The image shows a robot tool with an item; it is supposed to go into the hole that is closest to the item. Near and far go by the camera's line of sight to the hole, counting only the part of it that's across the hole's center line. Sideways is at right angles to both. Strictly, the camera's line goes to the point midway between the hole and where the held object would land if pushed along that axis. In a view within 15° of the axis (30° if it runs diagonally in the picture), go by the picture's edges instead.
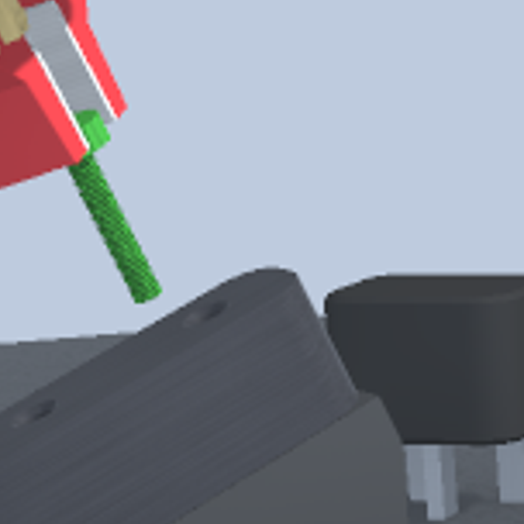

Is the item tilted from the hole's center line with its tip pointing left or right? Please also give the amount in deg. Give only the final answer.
1° left
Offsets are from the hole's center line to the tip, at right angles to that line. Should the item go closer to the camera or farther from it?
Closer
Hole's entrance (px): (205, 313)
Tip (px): (148, 296)
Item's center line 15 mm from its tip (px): (114, 228)
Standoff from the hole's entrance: 4.7 mm
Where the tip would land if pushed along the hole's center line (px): (159, 317)
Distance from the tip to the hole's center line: 13.5 mm
